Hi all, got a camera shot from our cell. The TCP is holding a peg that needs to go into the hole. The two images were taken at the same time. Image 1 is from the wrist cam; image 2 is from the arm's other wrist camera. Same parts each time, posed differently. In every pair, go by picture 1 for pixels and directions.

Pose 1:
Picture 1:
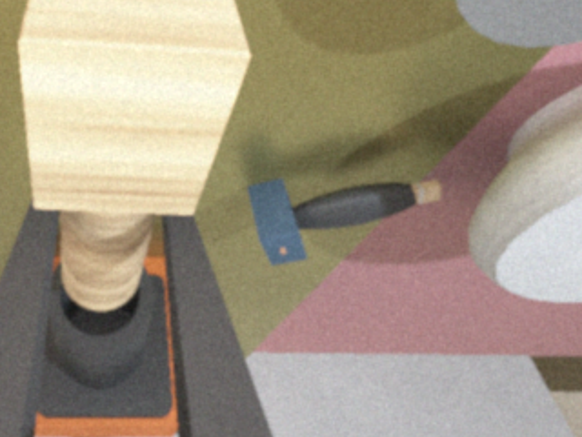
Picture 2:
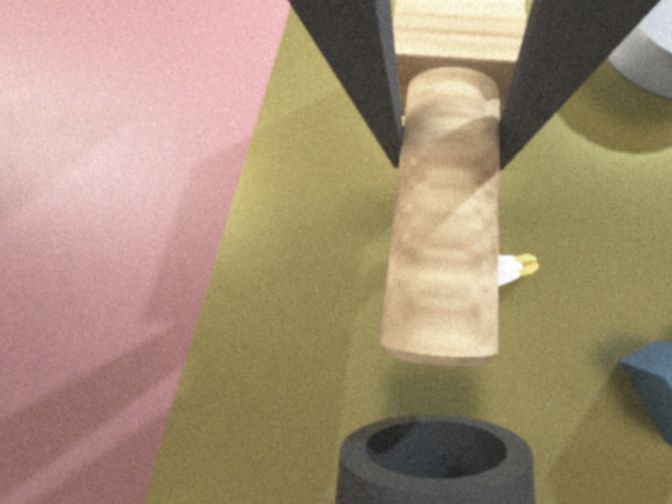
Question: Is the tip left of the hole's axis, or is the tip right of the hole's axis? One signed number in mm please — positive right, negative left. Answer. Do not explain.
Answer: 0.3
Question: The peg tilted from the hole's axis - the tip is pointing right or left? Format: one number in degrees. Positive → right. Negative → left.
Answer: -3

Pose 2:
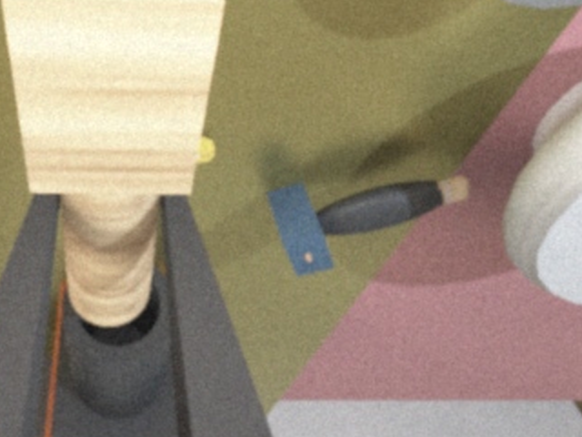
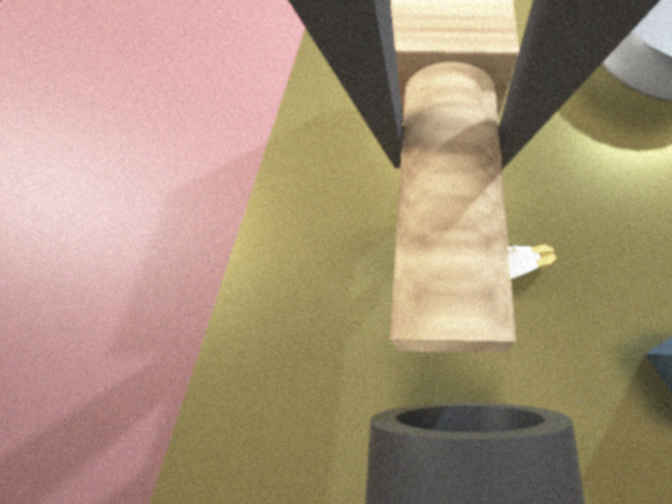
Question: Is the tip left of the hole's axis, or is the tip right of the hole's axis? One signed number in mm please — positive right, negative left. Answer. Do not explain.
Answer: -3.0
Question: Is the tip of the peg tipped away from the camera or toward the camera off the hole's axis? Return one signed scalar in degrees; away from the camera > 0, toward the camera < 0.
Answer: 0
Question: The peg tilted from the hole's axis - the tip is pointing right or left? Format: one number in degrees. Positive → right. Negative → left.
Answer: -1

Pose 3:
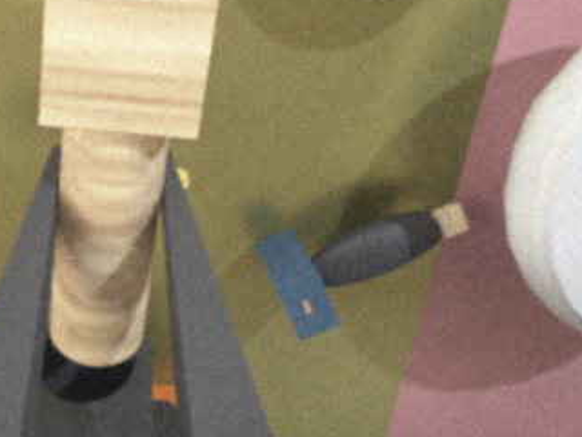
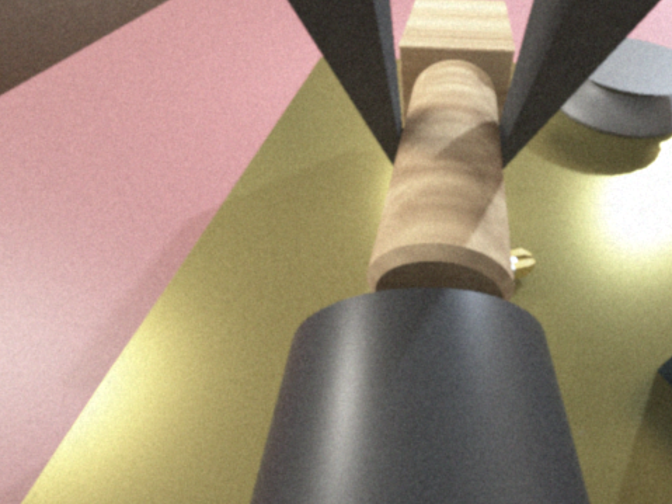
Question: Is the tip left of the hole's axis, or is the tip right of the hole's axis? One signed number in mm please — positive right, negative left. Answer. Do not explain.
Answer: 3.3
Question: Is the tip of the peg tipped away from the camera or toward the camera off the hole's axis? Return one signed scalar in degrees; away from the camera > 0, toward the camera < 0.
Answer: 1
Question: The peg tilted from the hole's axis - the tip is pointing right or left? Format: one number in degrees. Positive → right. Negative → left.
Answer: -7

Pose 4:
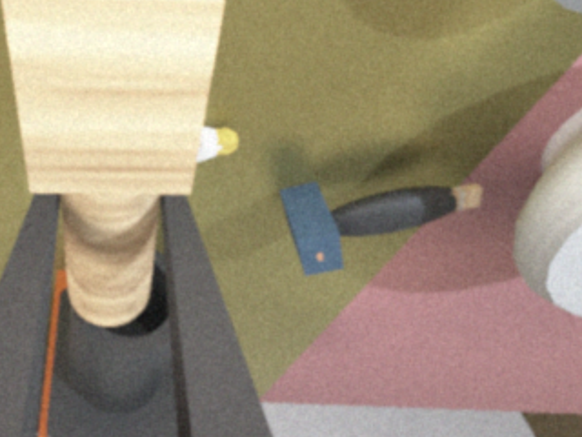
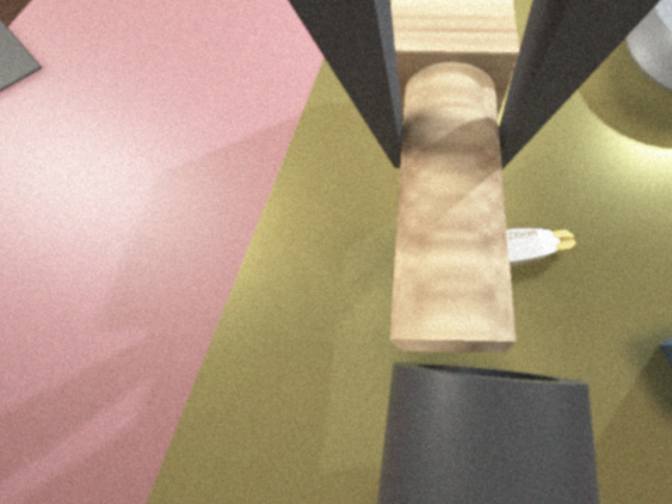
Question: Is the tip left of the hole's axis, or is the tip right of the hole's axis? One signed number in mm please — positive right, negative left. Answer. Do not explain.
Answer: -7.1
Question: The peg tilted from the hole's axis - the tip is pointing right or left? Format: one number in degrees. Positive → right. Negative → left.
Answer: 4
